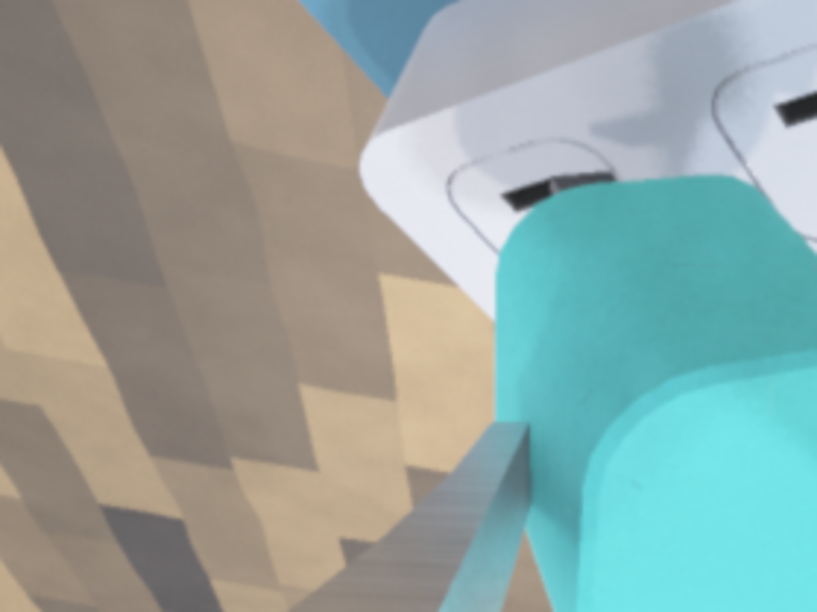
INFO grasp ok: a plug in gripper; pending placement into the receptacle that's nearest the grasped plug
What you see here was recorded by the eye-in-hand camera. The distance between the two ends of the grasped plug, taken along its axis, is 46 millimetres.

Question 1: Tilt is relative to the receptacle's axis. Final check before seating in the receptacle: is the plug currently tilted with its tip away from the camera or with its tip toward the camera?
It is tilted with its tip 24° away from the camera.

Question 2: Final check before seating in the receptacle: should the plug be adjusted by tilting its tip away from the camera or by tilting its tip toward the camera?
It should be adjusted by tilting its tip 24° toward the camera.

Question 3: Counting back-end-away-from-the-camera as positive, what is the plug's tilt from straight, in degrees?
-24 degrees

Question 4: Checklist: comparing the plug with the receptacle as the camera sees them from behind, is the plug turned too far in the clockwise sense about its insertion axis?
Yes

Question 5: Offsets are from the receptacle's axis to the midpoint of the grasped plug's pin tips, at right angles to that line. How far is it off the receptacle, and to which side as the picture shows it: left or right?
1 mm to the right

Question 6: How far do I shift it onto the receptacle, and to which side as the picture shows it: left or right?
1 mm to the left

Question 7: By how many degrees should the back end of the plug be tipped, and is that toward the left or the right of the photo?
23°, toward the left.

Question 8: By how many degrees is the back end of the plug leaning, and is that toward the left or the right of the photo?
23°, toward the right.

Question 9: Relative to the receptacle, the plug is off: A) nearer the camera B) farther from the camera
A

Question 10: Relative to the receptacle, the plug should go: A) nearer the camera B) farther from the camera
B

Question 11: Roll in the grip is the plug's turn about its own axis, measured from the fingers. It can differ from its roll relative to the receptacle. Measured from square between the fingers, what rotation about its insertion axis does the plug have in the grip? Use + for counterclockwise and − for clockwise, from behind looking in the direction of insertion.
-5°
